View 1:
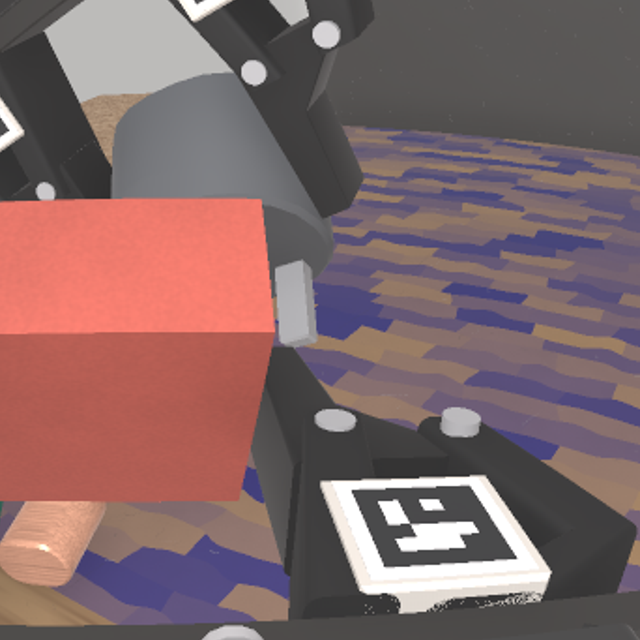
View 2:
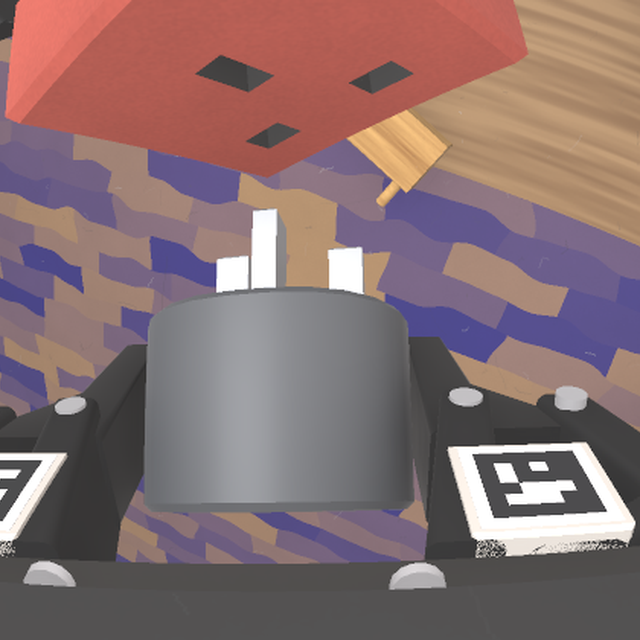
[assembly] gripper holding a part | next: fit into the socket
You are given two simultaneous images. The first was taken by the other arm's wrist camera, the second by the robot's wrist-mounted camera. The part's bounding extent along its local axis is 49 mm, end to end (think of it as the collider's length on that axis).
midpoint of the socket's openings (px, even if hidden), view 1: (83, 317)
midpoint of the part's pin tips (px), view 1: (225, 339)
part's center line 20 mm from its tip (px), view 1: (221, 249)
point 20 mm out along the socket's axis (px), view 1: (88, 224)
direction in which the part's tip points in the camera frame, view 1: [-0.01, 0.95, -0.32]
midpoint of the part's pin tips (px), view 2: (279, 234)
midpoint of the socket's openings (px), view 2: (276, 89)
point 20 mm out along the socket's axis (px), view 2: (290, 221)
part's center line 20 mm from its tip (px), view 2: (278, 340)
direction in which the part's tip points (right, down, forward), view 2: [-0.02, -0.99, 0.16]
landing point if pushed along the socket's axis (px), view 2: (274, 181)
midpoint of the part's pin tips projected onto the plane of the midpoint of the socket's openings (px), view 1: (227, 387)
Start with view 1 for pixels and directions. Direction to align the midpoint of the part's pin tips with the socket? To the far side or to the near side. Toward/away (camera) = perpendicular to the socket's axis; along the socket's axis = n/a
near side
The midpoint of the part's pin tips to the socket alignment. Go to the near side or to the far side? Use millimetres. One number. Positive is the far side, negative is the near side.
-22.5
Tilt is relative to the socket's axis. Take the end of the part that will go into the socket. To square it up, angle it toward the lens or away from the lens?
Toward the lens
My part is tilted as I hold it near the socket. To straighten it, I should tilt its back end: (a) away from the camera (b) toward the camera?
a
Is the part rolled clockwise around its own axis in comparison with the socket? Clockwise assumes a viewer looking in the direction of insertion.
yes
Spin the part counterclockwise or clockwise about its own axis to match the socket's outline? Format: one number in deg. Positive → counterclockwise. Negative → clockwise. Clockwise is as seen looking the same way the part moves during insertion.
34.8
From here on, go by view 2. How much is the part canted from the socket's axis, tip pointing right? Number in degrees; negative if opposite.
6.2
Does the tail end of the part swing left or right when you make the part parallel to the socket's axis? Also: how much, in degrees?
6.2 degrees right
